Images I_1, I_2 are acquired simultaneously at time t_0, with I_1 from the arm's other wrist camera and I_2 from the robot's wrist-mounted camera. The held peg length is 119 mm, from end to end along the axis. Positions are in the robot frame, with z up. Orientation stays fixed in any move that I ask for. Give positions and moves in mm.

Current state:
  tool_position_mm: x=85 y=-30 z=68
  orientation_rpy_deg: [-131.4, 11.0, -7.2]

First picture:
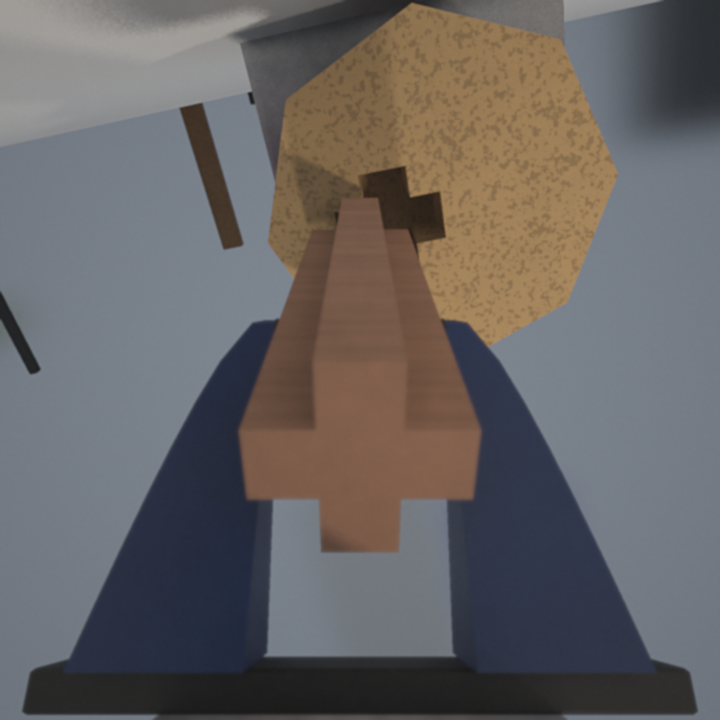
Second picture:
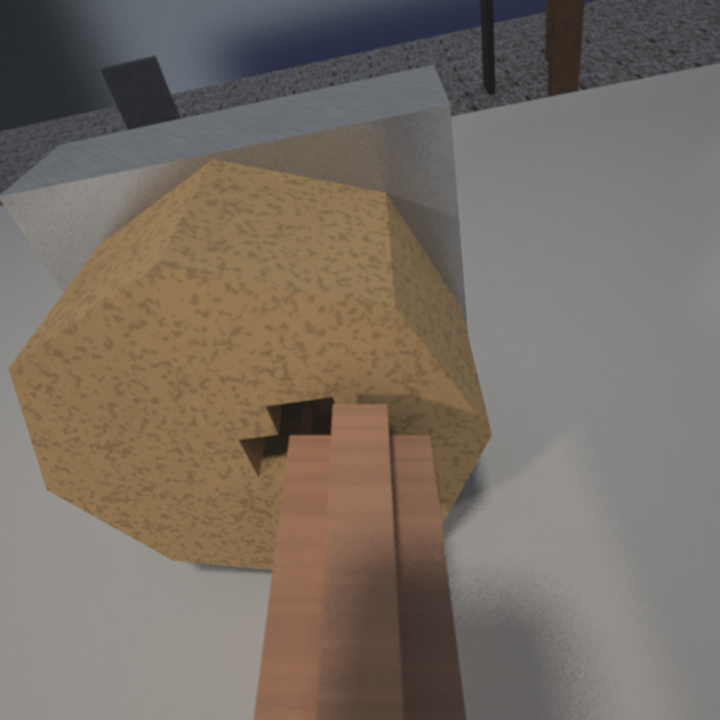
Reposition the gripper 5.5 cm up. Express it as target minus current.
x=0 y=0 z=55
